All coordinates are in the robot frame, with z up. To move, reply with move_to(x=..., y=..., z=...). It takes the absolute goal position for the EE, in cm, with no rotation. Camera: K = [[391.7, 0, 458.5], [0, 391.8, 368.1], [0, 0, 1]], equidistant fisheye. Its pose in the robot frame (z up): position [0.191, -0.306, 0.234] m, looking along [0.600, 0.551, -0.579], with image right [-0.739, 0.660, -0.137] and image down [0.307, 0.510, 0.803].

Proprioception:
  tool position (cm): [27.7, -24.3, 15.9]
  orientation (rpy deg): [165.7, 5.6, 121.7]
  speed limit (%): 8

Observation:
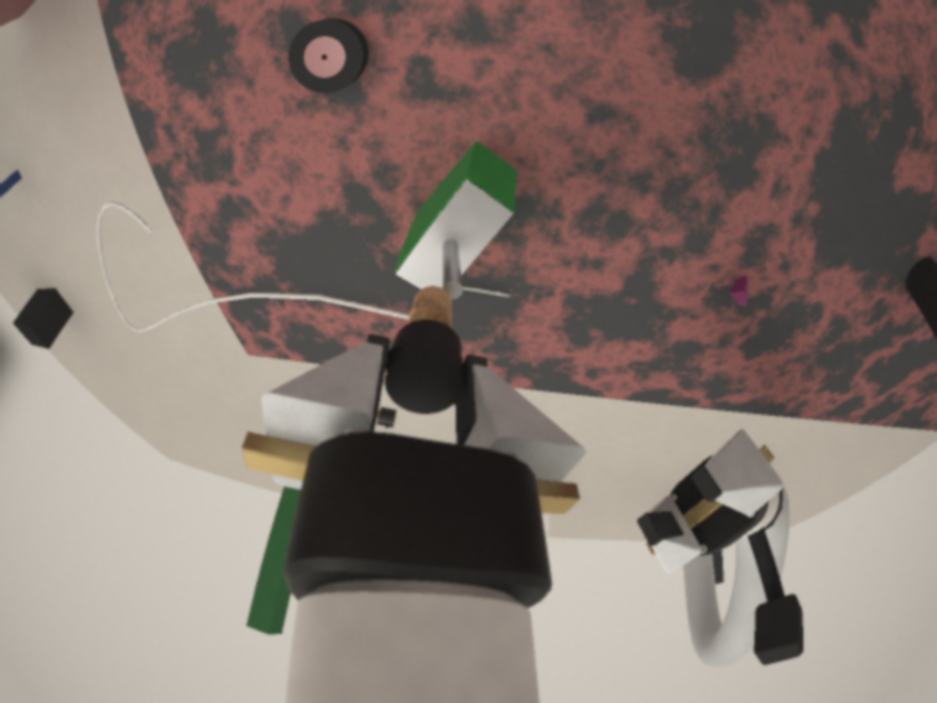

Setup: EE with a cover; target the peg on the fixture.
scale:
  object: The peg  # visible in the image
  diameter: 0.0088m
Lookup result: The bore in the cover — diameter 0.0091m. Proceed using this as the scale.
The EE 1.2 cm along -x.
move_to(x=26.5, y=-24.3, z=15.9)

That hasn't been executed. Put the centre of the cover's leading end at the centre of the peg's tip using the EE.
move_to(x=26.9, y=-24.0, z=15.4)

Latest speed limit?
8%
